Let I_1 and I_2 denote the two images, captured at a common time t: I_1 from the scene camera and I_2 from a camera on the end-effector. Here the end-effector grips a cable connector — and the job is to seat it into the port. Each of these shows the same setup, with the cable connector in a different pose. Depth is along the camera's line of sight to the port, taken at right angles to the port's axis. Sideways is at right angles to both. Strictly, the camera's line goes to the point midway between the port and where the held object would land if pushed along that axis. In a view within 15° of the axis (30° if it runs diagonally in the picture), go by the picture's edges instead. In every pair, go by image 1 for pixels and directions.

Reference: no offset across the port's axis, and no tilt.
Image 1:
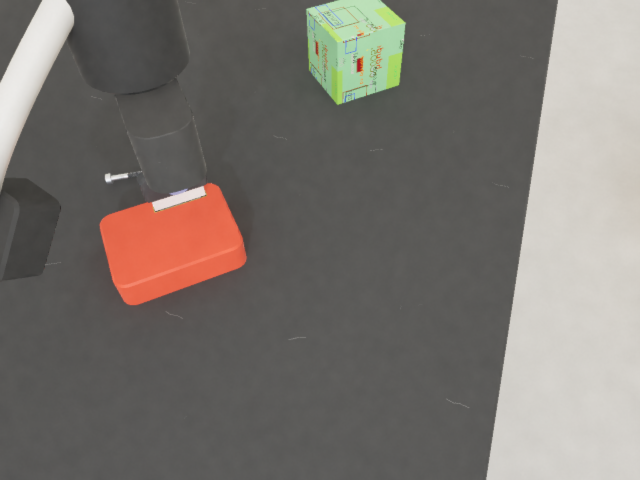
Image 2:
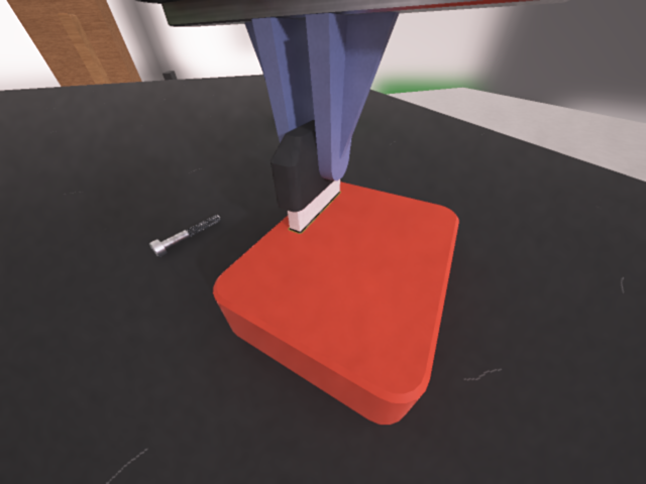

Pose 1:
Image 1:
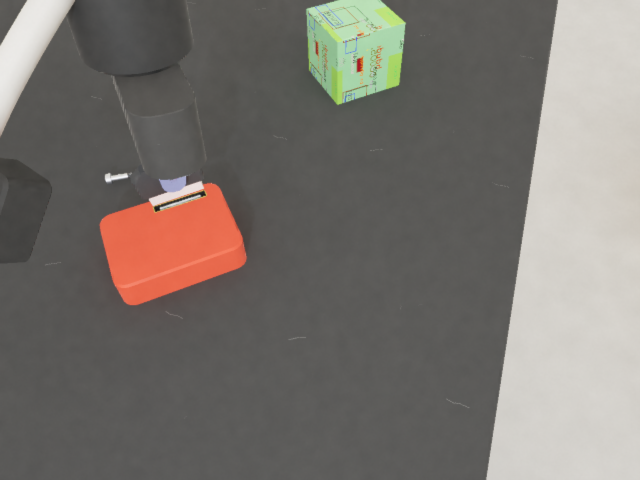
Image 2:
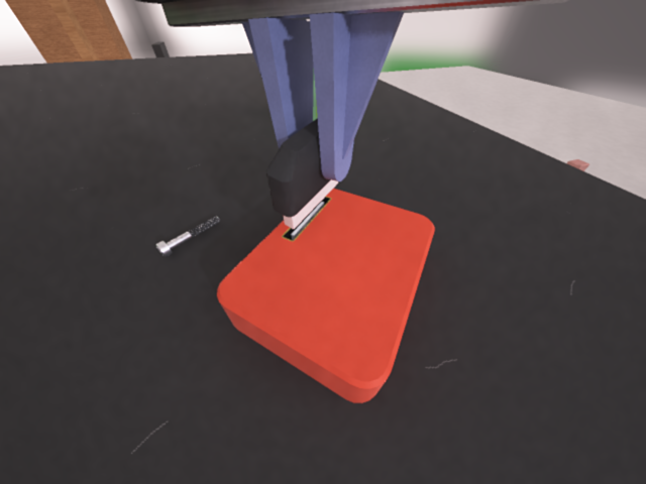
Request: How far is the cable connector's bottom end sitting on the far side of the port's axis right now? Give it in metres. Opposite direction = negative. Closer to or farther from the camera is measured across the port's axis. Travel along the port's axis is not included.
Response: -0.0028
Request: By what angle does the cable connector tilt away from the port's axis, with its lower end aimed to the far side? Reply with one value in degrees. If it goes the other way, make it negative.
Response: 6
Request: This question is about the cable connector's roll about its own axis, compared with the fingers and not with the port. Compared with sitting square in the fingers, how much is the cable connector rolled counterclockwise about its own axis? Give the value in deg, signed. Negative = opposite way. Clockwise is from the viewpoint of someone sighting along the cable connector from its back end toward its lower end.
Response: -5
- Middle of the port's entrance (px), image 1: x=180, y=201
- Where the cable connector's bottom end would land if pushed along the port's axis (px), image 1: x=181, y=204
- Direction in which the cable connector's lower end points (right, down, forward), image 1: [0.09, 0.51, 0.86]

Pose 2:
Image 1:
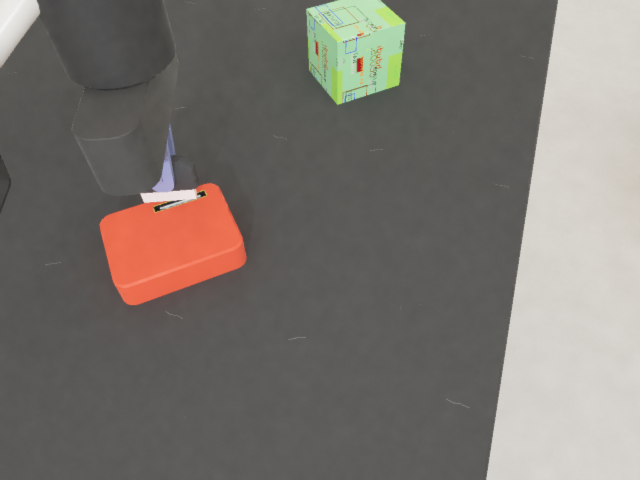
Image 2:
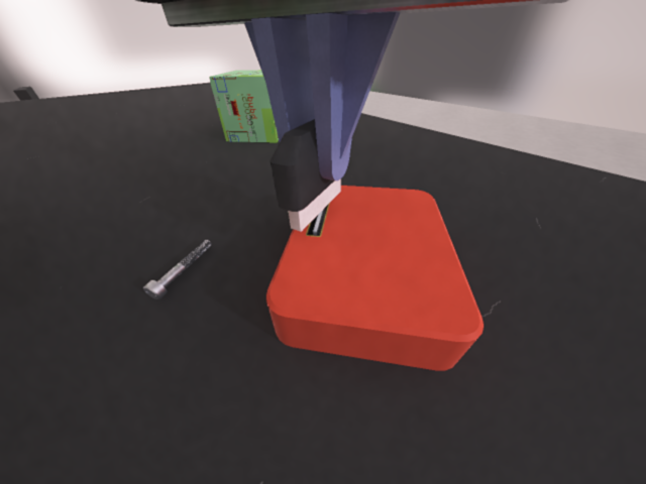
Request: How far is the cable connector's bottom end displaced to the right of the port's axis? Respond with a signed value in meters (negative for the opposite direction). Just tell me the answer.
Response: -0.0049
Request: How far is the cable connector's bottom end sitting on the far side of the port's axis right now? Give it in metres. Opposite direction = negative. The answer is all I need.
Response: -0.0002
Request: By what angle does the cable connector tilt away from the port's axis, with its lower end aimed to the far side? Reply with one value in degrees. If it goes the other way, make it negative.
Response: -1
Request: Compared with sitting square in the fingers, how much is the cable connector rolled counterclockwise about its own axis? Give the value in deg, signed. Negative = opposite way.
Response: 0
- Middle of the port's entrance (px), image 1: x=180, y=201
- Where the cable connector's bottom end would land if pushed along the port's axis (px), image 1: x=172, y=203
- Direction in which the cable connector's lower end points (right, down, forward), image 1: [0.03, 0.65, 0.76]

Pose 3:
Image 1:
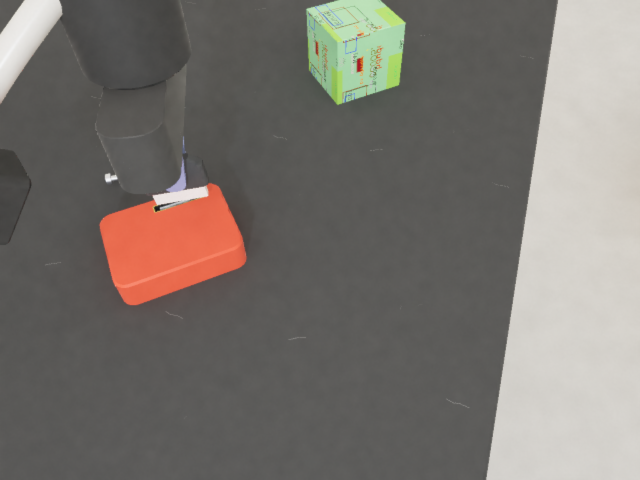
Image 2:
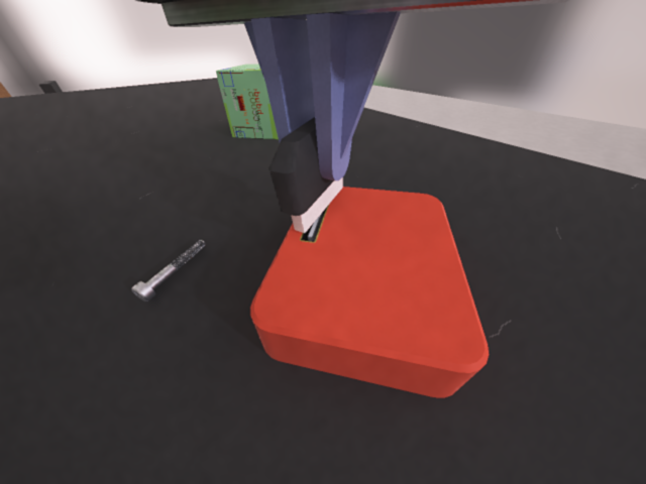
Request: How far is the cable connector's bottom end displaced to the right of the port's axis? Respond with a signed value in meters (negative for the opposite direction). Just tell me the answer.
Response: 0.0023
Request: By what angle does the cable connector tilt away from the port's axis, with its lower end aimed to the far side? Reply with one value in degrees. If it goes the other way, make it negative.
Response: -4
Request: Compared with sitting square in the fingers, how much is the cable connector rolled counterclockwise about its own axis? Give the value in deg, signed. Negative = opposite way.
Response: 0
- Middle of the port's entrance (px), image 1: x=180, y=201
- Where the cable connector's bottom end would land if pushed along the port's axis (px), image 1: x=183, y=201
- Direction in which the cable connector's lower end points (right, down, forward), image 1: [0.12, 0.66, 0.75]
